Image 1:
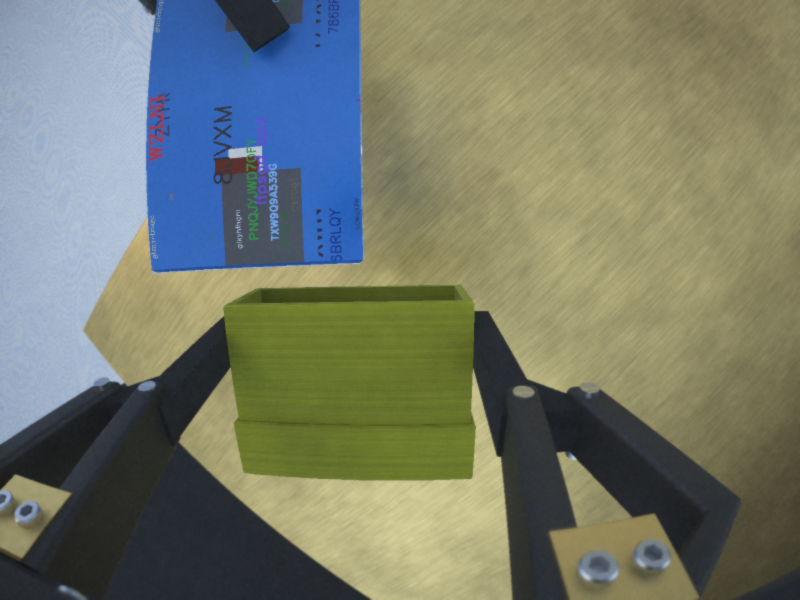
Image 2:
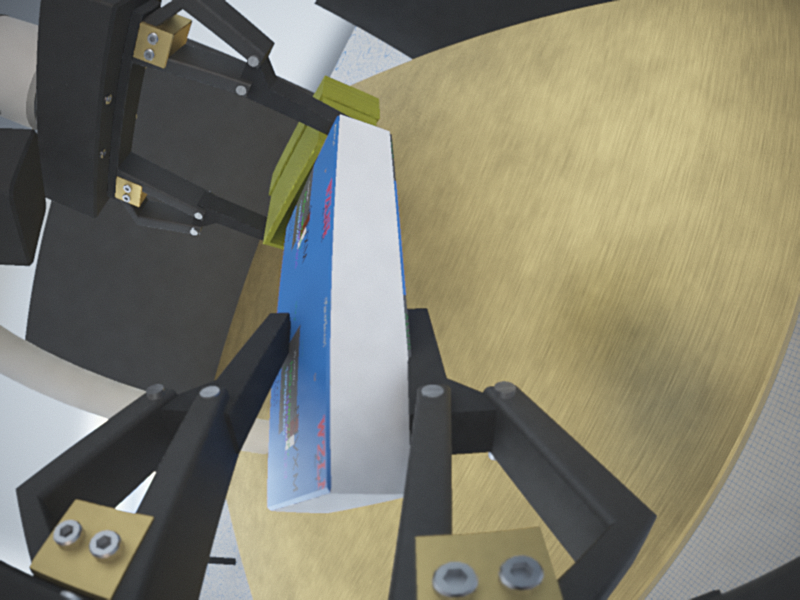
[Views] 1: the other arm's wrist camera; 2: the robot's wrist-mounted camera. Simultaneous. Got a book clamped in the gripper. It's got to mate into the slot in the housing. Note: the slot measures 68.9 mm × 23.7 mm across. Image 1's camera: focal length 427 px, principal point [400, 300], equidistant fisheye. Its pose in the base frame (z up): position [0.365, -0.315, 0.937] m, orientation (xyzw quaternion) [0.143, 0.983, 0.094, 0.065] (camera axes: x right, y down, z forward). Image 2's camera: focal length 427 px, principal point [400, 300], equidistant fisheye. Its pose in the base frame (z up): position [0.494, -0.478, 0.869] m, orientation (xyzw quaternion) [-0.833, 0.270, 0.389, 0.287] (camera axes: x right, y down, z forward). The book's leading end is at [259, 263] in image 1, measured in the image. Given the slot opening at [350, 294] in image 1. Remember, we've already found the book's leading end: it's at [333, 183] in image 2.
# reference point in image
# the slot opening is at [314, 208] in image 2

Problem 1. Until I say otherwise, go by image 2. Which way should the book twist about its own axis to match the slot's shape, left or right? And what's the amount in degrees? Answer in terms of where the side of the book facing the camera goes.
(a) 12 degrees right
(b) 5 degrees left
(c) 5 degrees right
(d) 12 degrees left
c
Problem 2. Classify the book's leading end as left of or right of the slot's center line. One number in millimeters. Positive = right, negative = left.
+7.7
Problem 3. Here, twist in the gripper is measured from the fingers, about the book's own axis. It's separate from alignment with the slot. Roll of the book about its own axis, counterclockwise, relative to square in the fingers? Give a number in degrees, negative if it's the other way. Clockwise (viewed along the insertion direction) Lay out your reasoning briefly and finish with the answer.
Across its tip, its midline runs from [310, 176] to [355, 189]
Square in the fingers, that would run from [309, 185] to [356, 181]
So it's rolled about 29° clockwise
Answer: -29
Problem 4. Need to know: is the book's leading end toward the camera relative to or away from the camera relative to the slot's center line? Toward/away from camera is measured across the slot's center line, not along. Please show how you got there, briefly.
Image 2: tip at [333, 183], slot at [314, 208]
Image 1: tip at [259, 263], slot at [350, 294]
Let g be the gap along the axis, d the offset away from image 2's camera, and s the offset to the right in image 2
s ≈ 7.7 mm
In image 2 it looks -11.6 mm out along the axis: 0.72 g + 0.69 d - 0.02 s = -11.6
In image 1 it looks -28.8 mm across the axis (right is positive): 0.98 d - 0.22 s = -28.8
Solving: g = 10.6 mm, d = -27.7 mm
Answer: Toward
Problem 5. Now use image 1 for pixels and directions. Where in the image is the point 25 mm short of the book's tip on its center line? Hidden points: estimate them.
[256, 185]
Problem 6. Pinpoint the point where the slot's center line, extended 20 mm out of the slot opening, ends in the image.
[347, 231]
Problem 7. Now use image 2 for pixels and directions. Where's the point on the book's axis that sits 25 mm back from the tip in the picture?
[330, 226]
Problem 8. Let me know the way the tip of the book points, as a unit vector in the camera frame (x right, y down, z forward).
[-0.06, -0.85, 0.52]
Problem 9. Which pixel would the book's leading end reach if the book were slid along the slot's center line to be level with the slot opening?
[334, 166]
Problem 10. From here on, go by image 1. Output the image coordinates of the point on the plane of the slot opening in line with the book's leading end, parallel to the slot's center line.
[262, 297]
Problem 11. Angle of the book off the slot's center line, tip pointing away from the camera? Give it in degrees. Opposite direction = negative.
0
